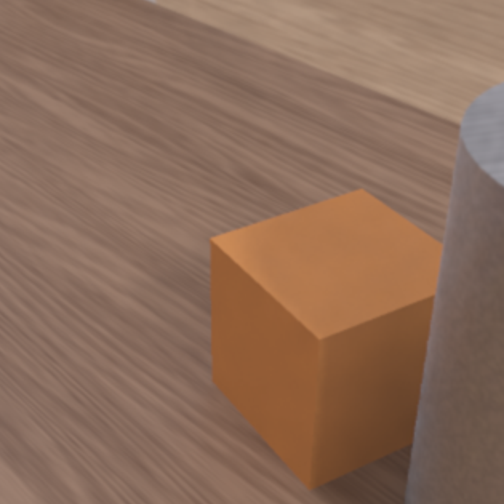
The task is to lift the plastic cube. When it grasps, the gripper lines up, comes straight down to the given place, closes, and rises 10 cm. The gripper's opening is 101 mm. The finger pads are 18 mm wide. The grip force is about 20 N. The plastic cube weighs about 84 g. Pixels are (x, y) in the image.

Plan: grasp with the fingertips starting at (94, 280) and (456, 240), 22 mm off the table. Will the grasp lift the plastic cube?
No
